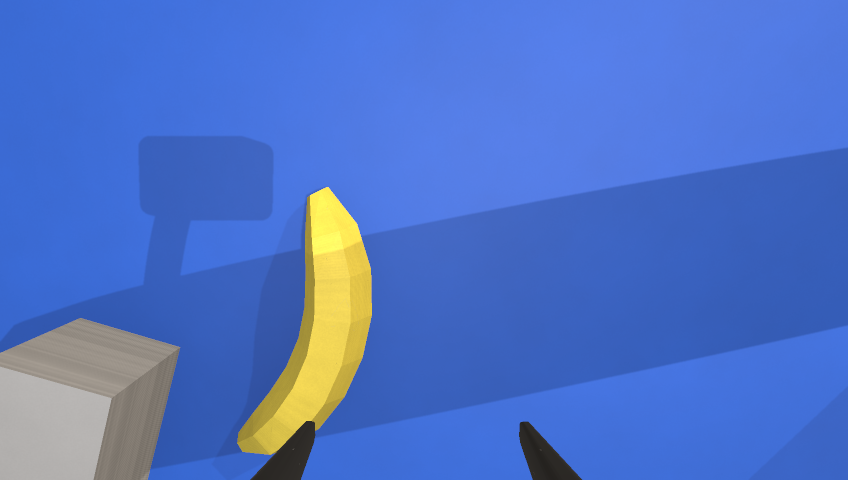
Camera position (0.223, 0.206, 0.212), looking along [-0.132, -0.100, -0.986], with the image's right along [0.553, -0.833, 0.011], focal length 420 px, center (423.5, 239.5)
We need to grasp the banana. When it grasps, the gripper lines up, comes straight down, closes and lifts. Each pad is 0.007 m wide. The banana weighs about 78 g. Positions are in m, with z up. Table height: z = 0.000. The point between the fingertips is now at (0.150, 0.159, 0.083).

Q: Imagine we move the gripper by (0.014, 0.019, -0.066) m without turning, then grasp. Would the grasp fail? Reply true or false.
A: true
